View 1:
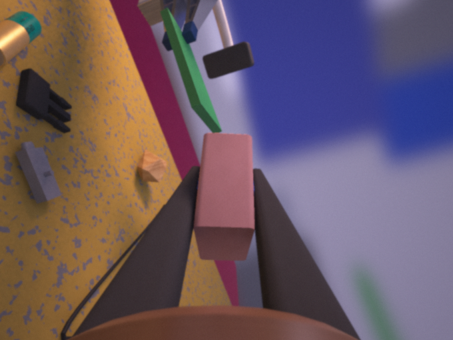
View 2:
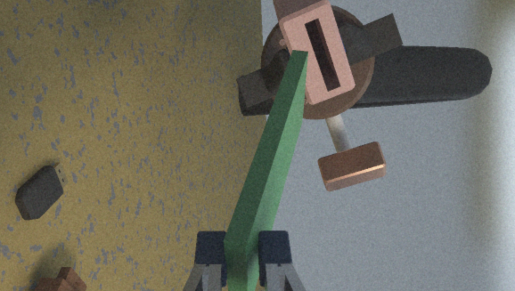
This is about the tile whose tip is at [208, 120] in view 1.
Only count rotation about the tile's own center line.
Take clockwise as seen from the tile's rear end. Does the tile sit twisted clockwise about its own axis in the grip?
No
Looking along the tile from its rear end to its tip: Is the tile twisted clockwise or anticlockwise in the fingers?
Anticlockwise
